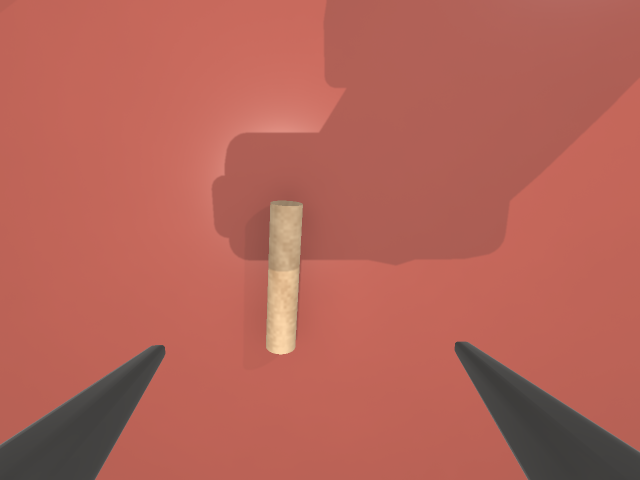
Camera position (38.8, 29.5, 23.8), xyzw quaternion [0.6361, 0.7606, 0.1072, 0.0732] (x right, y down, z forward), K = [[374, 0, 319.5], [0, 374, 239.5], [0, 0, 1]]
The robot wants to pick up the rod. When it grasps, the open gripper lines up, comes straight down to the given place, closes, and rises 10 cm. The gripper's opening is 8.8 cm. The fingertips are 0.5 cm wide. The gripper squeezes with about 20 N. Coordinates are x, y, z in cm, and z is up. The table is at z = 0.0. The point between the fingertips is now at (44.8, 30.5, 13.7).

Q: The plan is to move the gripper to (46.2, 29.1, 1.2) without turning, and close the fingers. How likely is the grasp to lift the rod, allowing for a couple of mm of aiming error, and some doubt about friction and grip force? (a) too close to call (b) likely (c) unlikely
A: a

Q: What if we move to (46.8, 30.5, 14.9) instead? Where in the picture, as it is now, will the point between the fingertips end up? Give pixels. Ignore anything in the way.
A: (299, 432)
